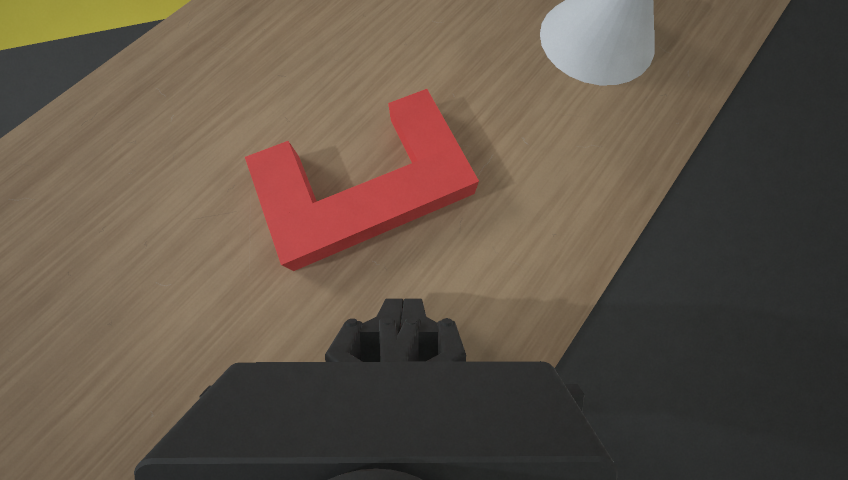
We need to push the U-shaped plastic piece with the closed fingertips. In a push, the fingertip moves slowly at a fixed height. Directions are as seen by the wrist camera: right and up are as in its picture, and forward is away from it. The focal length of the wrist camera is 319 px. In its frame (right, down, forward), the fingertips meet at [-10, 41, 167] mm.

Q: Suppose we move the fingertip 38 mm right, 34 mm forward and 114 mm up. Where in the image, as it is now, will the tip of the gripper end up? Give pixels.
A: [468, 125]

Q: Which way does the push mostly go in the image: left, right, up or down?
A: up

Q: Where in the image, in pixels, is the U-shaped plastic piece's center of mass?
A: [367, 185]

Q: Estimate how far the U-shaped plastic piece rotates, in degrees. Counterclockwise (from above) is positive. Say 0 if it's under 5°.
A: 28

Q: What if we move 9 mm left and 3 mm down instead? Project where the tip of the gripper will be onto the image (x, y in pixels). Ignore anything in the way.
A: [386, 325]

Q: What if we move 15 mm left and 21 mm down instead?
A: [375, 359]

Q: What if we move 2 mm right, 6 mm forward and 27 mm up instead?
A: [408, 266]

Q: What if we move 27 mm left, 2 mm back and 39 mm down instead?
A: [351, 395]

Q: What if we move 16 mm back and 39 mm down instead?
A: [401, 410]
